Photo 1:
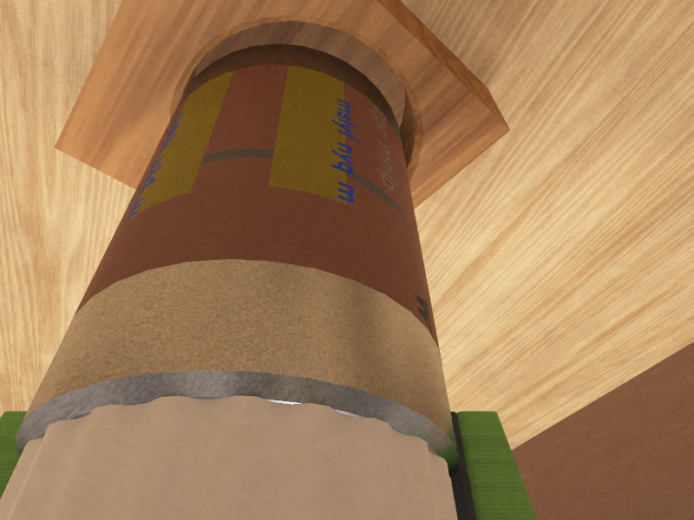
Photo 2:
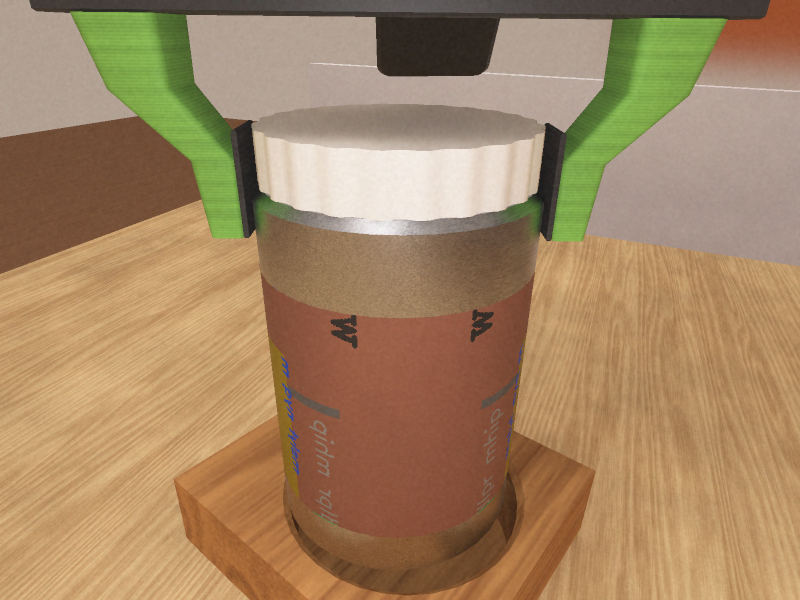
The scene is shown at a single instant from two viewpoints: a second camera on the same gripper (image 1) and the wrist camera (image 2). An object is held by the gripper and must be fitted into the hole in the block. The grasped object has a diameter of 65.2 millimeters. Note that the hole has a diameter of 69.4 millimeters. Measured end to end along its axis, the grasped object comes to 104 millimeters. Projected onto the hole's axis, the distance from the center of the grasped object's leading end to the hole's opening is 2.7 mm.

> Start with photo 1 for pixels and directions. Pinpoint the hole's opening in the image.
(299, 148)

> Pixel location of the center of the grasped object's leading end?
(289, 155)

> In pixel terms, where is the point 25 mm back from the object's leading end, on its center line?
(283, 210)

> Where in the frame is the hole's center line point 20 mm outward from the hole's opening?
(296, 189)

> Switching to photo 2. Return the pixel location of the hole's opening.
(404, 482)

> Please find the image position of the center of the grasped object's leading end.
(395, 477)

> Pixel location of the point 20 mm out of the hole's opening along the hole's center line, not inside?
(406, 432)

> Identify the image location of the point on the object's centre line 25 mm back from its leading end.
(396, 412)

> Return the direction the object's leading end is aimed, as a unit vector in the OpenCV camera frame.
[-0.01, 0.89, 0.46]

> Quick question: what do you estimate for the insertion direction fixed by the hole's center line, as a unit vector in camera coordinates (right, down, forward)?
[-0.03, 0.89, 0.45]

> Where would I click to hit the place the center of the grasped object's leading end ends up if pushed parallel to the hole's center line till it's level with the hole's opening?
(395, 484)

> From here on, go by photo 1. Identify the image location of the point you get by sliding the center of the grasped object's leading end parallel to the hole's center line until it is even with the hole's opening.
(290, 150)

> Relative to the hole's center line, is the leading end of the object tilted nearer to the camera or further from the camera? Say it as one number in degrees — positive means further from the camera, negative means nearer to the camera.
0

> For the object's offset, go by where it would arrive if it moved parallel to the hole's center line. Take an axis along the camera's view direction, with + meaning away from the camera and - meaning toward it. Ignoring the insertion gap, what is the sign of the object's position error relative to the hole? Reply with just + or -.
+

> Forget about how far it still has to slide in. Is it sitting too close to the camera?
No

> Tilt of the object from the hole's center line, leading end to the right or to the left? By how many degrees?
1 degree right

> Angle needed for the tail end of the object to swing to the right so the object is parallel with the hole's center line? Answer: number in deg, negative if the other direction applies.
1
